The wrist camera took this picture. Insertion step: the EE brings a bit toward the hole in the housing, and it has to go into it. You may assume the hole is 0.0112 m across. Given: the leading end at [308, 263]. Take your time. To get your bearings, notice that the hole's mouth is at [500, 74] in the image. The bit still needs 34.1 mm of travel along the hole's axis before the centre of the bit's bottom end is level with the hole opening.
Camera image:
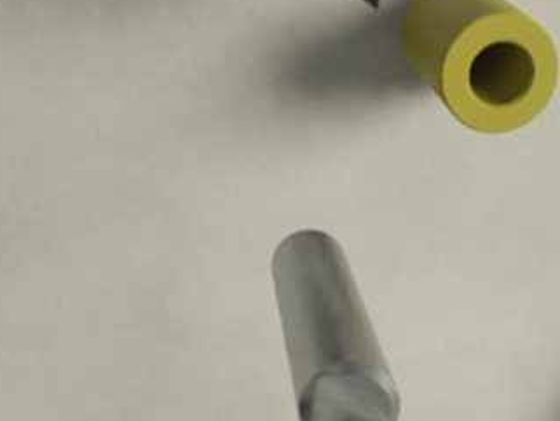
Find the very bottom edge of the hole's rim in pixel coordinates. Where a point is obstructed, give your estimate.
[499, 106]
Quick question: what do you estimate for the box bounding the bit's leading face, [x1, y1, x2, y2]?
[278, 234, 337, 291]
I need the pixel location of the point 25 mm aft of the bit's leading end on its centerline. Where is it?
[325, 325]
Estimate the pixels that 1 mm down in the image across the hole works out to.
5.7
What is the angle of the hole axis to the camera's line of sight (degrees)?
23
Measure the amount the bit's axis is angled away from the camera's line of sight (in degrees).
19
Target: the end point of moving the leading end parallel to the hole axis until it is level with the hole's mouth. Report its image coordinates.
[282, 181]
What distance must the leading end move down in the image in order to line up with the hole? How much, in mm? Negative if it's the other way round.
-16.6
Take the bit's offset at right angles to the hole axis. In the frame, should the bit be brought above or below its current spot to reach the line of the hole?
Above
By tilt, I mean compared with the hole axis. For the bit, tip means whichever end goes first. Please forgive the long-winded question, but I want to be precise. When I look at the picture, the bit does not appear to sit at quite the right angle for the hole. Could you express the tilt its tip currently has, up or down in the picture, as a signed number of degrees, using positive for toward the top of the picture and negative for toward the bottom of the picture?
-6°
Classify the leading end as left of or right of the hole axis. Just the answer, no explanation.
left
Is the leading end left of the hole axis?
yes
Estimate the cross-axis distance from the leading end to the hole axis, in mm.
41.6
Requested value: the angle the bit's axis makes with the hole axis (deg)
7
